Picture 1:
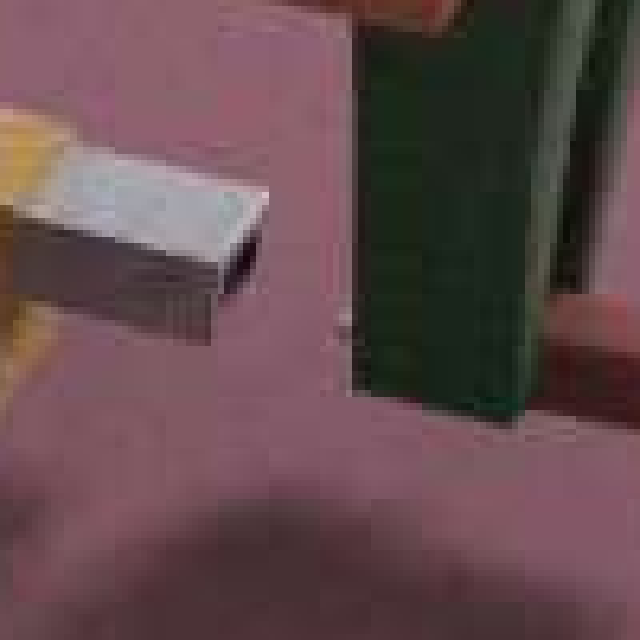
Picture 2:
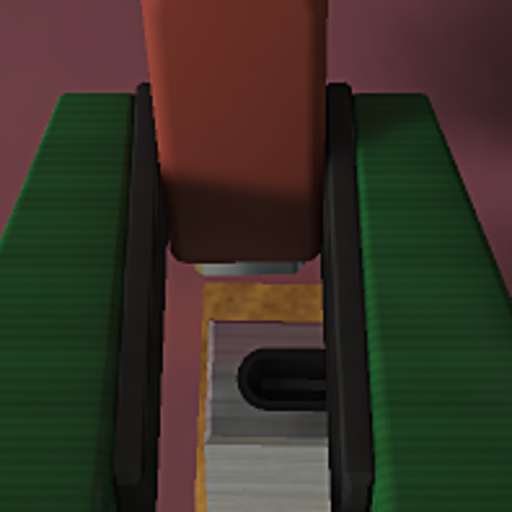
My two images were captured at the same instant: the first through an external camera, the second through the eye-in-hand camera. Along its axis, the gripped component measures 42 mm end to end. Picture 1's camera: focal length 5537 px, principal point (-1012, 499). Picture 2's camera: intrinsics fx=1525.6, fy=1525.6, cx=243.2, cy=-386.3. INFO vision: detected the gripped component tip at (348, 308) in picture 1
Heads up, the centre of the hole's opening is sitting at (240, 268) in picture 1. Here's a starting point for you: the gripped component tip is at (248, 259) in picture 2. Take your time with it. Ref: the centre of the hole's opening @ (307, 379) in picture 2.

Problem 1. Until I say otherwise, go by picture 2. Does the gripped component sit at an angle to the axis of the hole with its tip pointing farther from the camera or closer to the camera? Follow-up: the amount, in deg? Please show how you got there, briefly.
Tip at (248, 259)
30 mm back along its center line: (237, 17)
If it were straight, that would be at (249, 2)
The difference has a component of 15.1 px closer to the camera
At about 13.87 px/mm, that's 15.1 / 13.87 = 1.1 mm
Its back end leans asin(1.1 / 30) = 2° that way, so its tip points farther from the camera
Final answer: farther, 2 degrees
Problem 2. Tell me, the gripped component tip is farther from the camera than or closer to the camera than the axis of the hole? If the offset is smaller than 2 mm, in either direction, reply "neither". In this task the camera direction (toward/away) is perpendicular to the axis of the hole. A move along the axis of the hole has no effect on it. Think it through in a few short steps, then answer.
Picture 2: tip at (248, 259), hole at (307, 379)
Picture 1: tip at (348, 308), hole at (240, 268)
Let g be the gap along the axis, d the offset away from picture 2's camera, and s the offset to the right in picture 2
s ≈ -4.6 mm
In picture 2 it looks 7.4 mm out along the axis: 0.42 g + 0.91 d + 0.04 s = 7.4
In picture 1 it looks 10.6 mm out along the axis: 0.97 g + 0.12 d - 0.21 s = 10.6
Solving: g = 9.4 mm, d = 4.0 mm
Final answer: farther
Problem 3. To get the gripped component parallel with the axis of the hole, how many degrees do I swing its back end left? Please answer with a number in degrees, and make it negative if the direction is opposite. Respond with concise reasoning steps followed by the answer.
Tip at (248, 259)
30 mm back along its center line: (237, 17)
If it were straight, that would be at (249, 2)
The difference has a component of 11.0 px left
At about 16.71 px/mm, that's 11.0 / 16.71 = 0.7 mm
Its back end leans asin(0.7 / 30) = 1° that way, so its tip points right
Final answer: -1
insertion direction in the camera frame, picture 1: [-0.86, -0.26, 0.43]
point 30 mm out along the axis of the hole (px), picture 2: (319, 154)
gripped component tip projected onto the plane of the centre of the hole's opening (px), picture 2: (248, 323)
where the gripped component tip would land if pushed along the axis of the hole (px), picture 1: (251, 284)
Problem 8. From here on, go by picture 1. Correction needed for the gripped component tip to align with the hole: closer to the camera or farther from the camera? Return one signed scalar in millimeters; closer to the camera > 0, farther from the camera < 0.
+6.0
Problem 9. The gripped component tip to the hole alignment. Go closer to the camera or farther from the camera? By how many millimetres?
closer, 6.0 mm
